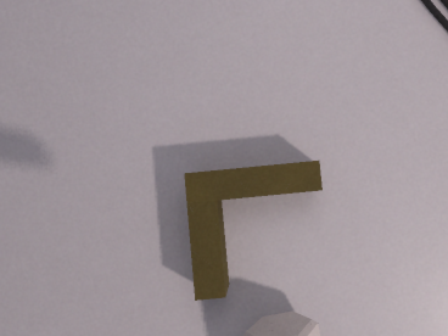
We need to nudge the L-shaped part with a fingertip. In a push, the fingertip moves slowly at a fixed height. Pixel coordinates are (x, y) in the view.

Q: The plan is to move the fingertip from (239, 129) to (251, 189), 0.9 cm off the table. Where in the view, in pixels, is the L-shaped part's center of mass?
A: (235, 207)

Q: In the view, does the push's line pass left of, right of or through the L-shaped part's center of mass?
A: Right of it

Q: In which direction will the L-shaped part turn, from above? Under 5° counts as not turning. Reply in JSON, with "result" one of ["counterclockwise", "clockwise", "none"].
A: {"result": "clockwise"}
